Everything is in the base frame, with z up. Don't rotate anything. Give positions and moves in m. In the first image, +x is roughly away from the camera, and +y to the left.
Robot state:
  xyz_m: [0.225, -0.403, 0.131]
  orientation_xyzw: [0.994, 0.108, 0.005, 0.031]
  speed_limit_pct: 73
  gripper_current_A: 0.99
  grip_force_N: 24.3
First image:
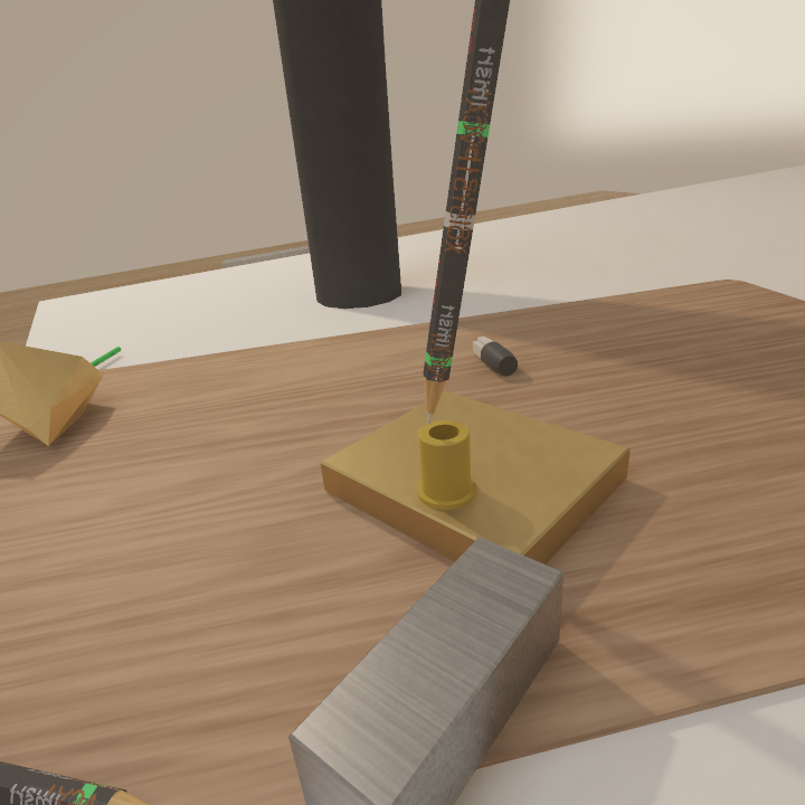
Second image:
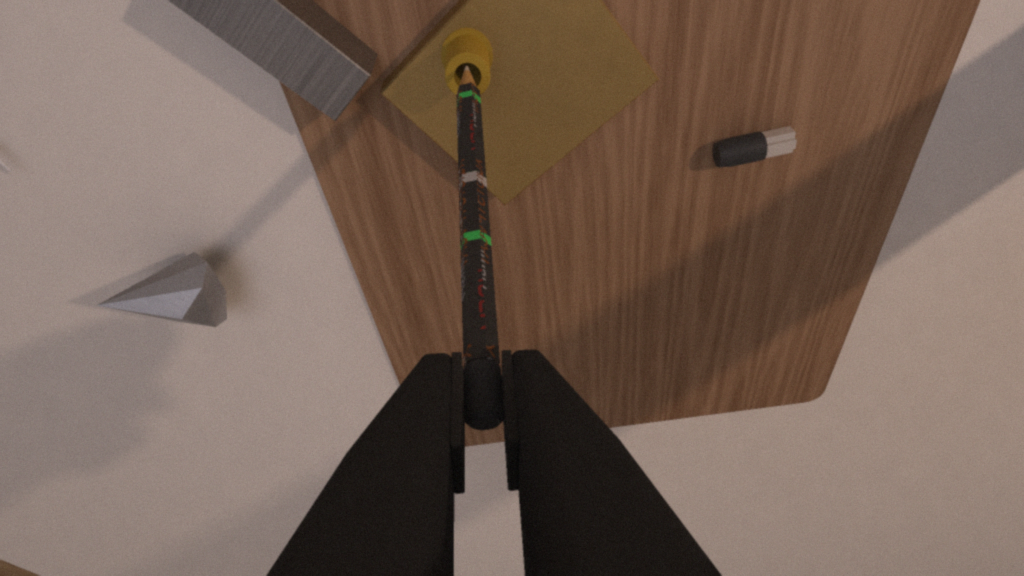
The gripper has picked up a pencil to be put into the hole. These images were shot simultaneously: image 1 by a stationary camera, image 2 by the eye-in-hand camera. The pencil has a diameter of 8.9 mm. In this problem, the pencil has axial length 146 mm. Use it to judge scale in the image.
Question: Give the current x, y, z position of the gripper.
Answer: [0.225, -0.403, 0.131]

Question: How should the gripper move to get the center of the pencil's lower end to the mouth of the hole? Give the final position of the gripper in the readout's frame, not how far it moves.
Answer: [0.226, -0.408, 0.127]

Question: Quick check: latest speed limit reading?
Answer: 73%
